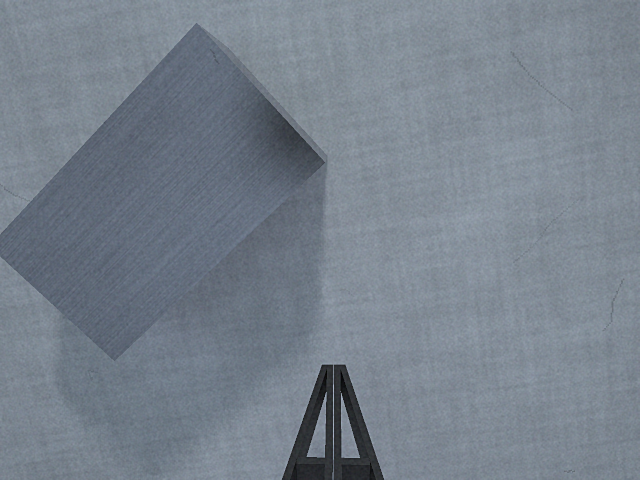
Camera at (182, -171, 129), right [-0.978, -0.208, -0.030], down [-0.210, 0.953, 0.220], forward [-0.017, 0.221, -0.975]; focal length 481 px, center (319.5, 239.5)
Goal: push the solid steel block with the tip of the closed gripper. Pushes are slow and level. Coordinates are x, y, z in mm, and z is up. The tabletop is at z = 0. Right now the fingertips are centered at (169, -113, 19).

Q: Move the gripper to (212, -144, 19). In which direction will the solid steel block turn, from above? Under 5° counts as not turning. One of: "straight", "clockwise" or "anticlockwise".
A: straight

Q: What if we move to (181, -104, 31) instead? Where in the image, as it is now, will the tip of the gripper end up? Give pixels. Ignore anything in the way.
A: (273, 425)

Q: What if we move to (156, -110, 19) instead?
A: (380, 393)

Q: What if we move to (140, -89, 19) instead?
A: (422, 477)
